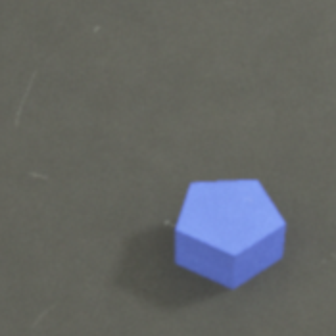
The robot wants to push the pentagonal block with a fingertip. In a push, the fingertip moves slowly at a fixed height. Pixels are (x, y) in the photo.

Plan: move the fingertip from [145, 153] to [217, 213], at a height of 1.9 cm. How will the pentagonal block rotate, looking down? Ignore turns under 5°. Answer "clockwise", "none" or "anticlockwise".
none
